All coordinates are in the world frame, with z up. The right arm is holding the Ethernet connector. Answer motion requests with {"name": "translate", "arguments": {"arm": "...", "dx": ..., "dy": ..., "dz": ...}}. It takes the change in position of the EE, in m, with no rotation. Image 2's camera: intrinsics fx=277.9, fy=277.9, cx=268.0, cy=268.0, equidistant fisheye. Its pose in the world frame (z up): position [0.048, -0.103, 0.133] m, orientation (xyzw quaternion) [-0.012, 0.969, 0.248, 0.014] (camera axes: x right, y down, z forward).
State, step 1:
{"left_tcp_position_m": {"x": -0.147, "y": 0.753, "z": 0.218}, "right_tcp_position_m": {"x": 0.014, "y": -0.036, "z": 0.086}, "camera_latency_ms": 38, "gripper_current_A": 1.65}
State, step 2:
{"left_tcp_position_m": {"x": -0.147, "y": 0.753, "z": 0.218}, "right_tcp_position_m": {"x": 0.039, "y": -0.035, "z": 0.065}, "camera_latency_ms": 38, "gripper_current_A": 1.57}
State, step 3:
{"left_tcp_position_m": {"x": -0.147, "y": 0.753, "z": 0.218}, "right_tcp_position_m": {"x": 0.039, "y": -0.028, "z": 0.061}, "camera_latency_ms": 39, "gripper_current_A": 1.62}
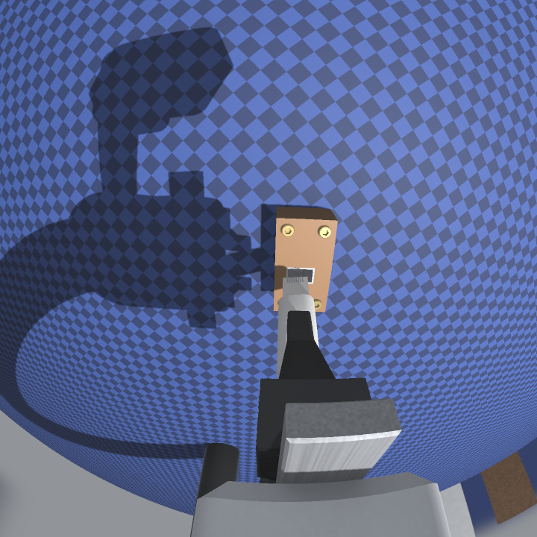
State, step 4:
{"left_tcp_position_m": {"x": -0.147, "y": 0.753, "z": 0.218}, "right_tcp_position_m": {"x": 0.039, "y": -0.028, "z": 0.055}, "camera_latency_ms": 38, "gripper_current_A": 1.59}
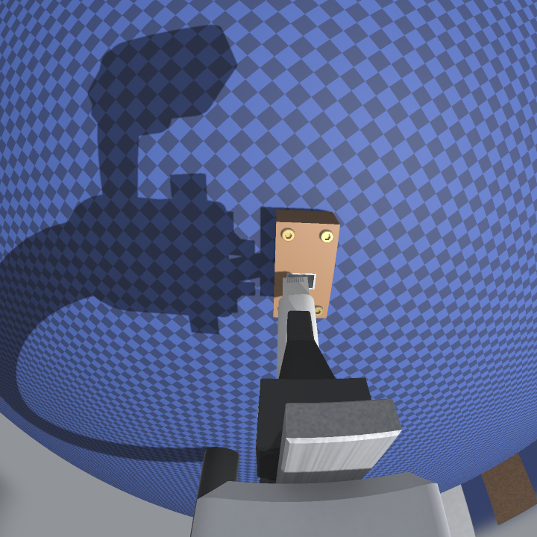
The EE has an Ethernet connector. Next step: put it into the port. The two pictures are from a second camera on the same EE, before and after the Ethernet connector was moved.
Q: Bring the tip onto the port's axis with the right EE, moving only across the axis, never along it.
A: {"name": "translate", "arguments": {"arm": "right", "dx": -0.003, "dy": 0.000, "dz": 0.000}}
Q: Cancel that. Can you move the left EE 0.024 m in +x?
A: {"name": "translate", "arguments": {"arm": "left", "dx": 0.024, "dy": 0.000, "dz": 0.000}}
